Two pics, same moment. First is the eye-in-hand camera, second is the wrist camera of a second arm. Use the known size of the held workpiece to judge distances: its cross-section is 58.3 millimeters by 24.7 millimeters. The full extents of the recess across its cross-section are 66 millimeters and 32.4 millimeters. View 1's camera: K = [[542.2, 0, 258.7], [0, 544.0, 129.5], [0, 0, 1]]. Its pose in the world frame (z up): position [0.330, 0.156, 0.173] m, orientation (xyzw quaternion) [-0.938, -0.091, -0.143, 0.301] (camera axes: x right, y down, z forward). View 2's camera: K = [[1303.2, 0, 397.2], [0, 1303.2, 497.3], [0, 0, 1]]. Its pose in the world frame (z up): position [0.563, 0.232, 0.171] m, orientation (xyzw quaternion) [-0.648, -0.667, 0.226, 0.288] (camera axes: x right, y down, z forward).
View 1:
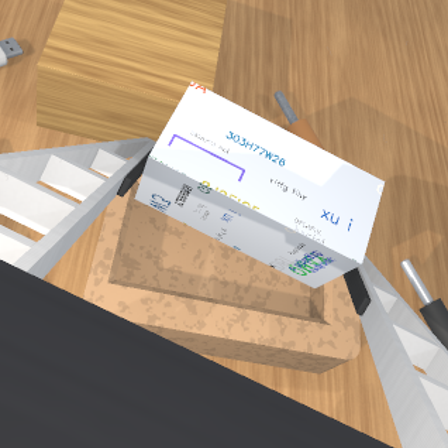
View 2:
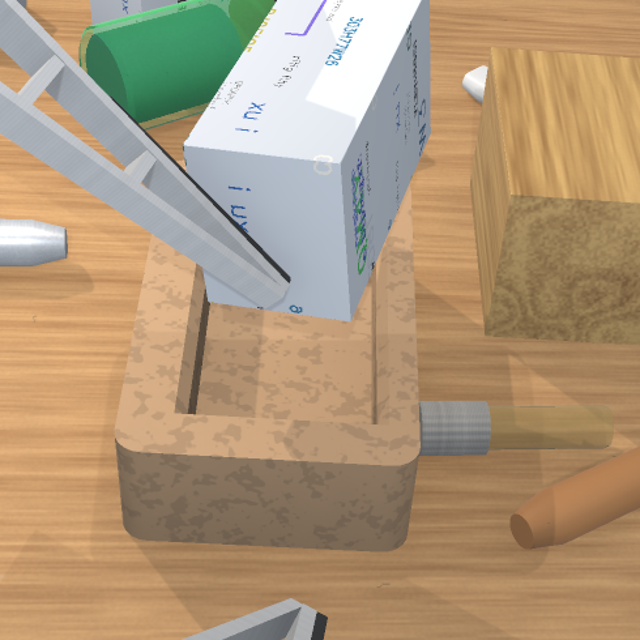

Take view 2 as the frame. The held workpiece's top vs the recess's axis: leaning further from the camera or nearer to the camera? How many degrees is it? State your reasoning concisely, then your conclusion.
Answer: If it were straight, the held workpiece would be seen about 55° from end-on
It's seen about 56° from end-on
Its top leans 56 - 55 = 1° further from the camera, so its lower end points nearer to the camera
=> 1° further
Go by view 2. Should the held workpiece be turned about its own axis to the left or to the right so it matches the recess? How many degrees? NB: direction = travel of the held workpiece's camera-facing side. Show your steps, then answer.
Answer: Across its lower end, its midline runs from (262, 203) to (394, 220)
Matched to the recess, that would run from (258, 213) to (396, 209)
So it's rolled about 15° to the left
=> 15° right
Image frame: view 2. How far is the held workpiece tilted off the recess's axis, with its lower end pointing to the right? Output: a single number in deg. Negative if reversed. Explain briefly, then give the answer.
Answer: Lower end at (327, 211)
20 mm back along its center line: (319, 111)
If it were straight, that would be at (333, 112)
The difference has a component of 13.9 px to the left
At about 5.94 px/mm, that's 13.9 / 5.94 = 2.3 mm
Its top leans asin(2.3 / 20) = 7° that way, so its lower end points to the right
=> 7
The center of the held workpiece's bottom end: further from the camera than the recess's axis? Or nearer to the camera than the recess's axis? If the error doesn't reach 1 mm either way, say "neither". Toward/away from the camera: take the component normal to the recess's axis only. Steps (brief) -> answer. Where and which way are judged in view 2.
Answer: View 2: lower end at (327, 211), recess at (291, 289)
View 1: lower end at (241, 207), recess at (231, 248)
Let g be the gap along the axis, d the offset away from view 2's camera, and s the offset to the right in view 2
s ≈ 6.0 mm
In view 2 it looks 14.2 mm out along the axis: 0.78 g + 0.62 d - 0.01 s = 14.2
In view 1 it looks -4.9 mm across the axis (right is positive): -0.88 d - 0.48 s = -4.9
Solving: g = 16.5 mm, d = 2.3 mm
=> further
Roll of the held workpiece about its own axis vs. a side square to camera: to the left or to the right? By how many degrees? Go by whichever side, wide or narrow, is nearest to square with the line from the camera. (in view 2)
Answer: 19° left
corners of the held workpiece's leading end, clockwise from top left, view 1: (172, 131), (338, 216), (314, 288), (134, 198)
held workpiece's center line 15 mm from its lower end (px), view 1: (256, 190)
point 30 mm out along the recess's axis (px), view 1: (262, 207)
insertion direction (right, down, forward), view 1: [-0.32, 0.54, 0.78]
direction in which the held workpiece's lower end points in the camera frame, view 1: [-0.30, 0.44, 0.84]
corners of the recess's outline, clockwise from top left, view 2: (218, 183), (376, 194), (377, 416), (187, 405)
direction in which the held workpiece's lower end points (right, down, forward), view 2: [0.03, 0.68, 0.73]
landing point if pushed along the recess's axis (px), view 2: (323, 283)
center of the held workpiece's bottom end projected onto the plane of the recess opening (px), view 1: (226, 229)
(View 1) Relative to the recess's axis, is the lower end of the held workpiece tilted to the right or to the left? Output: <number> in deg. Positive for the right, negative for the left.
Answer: 1
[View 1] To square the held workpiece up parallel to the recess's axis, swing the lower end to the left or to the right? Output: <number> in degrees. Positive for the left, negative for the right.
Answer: 1
